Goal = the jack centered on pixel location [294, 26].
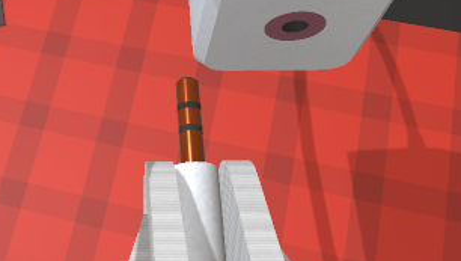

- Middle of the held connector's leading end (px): (186, 80)
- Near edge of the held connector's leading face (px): (186, 76)
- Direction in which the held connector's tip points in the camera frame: [0.00, -0.89, 0.46]
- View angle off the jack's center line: 63°
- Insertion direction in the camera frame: [0.00, -0.89, 0.46]
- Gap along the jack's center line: 5 mm
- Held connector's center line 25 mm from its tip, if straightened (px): (198, 248)
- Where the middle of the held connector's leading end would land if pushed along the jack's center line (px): (185, 52)
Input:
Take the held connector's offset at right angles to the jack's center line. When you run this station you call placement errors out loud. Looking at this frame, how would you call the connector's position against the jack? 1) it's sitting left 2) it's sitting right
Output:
1
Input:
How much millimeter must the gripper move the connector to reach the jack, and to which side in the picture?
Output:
16 mm to the right
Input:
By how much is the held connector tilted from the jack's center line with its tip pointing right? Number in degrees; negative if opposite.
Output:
0
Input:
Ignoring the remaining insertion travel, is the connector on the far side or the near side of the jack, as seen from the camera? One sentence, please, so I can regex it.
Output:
It is on the far side.
